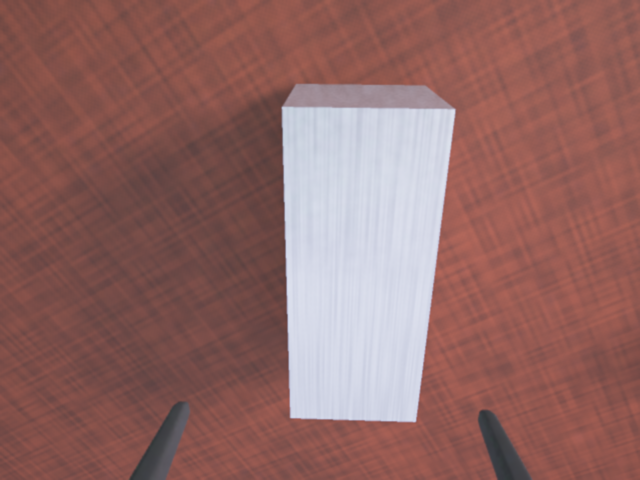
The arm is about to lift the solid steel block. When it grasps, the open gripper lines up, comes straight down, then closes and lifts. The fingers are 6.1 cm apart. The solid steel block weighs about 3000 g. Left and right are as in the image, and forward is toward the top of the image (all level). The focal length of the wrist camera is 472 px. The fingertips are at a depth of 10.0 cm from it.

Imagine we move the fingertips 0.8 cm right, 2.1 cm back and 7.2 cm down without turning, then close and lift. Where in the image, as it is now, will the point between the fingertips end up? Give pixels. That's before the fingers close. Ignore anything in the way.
[356, 306]

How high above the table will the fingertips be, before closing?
5.9 cm

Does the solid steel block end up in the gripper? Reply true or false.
false

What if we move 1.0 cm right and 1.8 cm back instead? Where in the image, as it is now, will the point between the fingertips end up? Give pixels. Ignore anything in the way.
[377, 471]

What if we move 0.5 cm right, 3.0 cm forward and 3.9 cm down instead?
[356, 209]

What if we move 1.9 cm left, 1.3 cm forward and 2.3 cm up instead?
[211, 453]

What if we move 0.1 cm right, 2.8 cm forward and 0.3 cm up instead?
[340, 307]

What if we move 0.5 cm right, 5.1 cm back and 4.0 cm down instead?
[346, 437]

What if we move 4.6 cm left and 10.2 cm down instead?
[223, 219]

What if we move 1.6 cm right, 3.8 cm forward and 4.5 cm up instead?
[513, 479]

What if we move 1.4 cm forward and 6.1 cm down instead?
[335, 233]
